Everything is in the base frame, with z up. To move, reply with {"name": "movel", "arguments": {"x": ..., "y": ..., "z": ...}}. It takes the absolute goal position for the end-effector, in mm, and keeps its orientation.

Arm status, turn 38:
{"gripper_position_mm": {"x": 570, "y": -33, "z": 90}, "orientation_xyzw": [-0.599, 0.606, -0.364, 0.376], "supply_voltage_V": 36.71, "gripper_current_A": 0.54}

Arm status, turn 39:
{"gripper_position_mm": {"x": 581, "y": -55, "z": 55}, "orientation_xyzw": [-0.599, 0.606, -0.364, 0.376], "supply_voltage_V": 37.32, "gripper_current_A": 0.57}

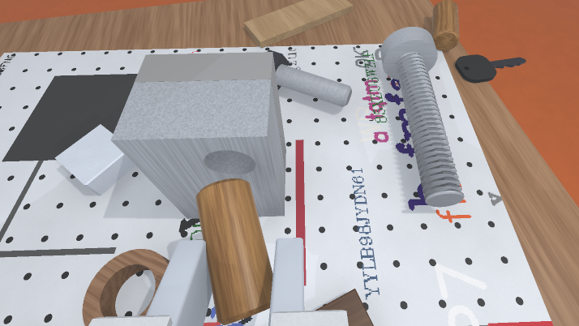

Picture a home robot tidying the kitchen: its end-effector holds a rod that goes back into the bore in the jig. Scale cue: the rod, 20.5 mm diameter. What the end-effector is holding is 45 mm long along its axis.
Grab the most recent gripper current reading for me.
0.57 A
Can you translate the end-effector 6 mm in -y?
{"name": "movel", "arguments": {"x": 581, "y": -61, "z": 55}}
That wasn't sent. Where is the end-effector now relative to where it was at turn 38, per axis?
{"x": 11, "y": -22, "z": -35}
